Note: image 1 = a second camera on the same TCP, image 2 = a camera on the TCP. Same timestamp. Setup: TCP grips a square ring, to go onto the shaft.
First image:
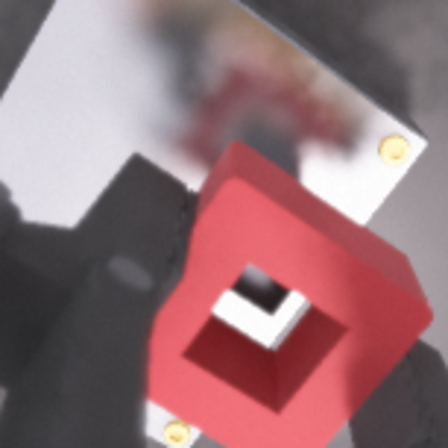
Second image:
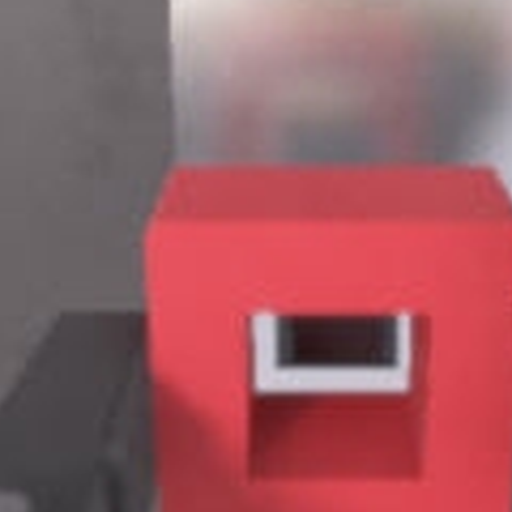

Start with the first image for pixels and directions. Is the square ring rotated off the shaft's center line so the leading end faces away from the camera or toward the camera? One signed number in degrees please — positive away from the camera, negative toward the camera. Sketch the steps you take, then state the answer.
If it were straight, the square ring would be seen about 23° from end-on
It's seen about 23° from end-on
Its tail end leans 23 - 23 = 0°
Answer: 0
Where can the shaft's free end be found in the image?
(262, 269)
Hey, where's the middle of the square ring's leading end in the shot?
(262, 284)
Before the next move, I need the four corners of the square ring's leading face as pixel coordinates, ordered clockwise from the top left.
(234, 135), (413, 259), (286, 412), (116, 308)
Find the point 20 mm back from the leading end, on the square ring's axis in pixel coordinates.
(264, 339)
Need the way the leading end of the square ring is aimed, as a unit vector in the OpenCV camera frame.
[0.00, -0.42, 0.91]
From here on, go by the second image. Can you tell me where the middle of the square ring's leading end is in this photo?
(332, 320)
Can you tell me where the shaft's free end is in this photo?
(337, 317)
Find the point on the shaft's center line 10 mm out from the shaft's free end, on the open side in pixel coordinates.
(339, 350)
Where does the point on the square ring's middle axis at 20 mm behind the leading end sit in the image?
(337, 395)
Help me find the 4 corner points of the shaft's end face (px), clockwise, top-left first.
(290, 272), (385, 273), (382, 359), (291, 359)
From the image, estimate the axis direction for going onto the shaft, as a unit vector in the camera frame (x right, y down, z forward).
[0.00, -0.42, 0.91]
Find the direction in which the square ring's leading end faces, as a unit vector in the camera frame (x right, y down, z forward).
[0.00, -0.42, 0.91]
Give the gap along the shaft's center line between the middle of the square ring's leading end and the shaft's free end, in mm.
3.6 mm
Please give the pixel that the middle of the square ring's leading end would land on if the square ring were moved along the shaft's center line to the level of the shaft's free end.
(331, 308)
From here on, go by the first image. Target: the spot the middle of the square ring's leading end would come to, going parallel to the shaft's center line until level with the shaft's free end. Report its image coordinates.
(262, 275)
